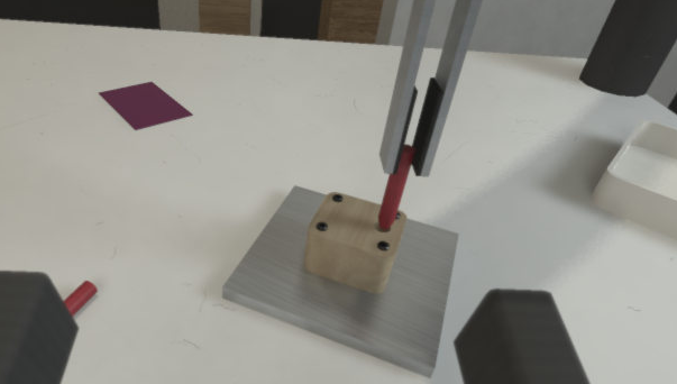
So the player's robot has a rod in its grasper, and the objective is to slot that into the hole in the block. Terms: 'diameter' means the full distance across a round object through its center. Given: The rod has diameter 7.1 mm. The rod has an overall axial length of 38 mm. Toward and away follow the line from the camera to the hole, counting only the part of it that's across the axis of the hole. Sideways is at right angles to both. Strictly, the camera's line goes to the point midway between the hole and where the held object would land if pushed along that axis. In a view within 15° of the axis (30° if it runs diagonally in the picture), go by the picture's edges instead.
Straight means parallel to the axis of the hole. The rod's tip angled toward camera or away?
toward
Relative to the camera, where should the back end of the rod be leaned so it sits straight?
Toward the camera
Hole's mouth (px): (382, 227)
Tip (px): (384, 226)
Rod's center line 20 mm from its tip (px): (395, 187)
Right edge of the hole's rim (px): (390, 229)
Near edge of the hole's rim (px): (380, 232)
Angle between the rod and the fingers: 1 degree
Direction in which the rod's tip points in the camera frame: [-0.08, 0.81, 0.58]
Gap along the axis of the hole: 1.2 mm
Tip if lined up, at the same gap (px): (382, 224)
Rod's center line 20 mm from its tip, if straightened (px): (394, 188)
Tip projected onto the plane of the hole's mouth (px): (383, 228)
